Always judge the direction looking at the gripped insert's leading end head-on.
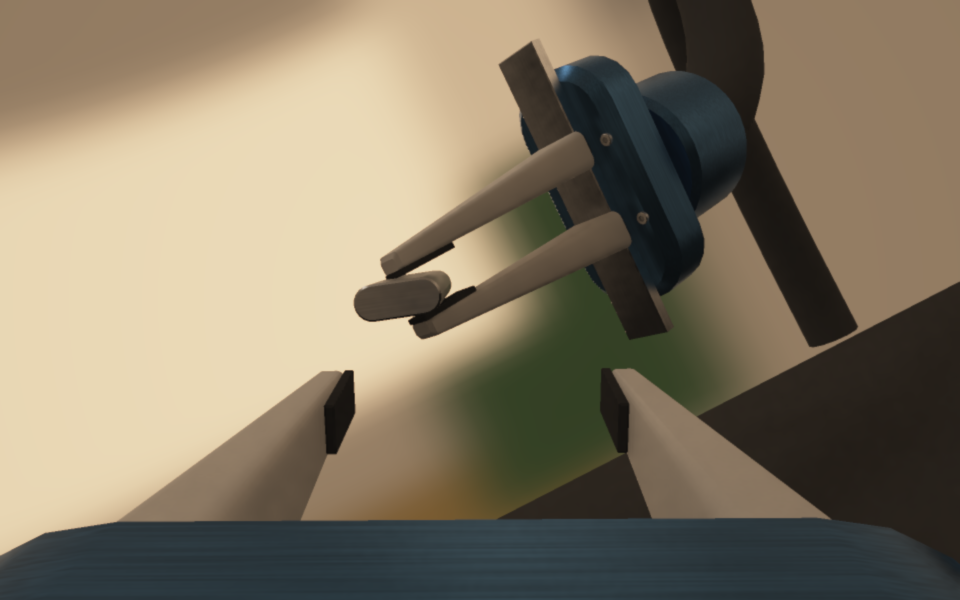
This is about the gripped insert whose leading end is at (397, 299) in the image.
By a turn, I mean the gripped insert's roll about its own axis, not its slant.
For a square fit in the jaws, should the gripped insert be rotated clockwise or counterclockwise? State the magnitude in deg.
Counterclockwise, 17.9°
